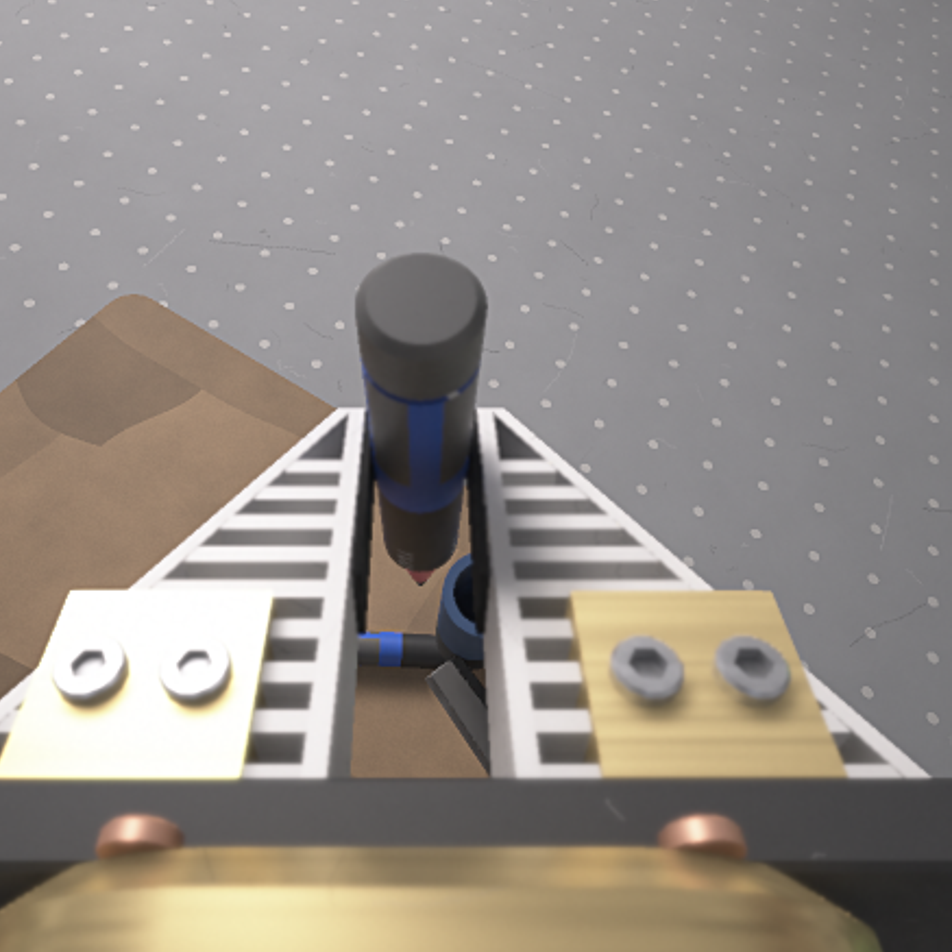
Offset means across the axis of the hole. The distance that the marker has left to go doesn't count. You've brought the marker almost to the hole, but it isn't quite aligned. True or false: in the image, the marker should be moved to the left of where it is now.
False
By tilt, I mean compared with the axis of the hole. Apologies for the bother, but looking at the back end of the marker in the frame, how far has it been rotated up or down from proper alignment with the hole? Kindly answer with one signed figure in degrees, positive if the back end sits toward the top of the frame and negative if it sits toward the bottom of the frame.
+3°
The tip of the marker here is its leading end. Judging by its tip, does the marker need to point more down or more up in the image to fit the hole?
up
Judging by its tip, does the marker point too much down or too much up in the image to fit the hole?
down
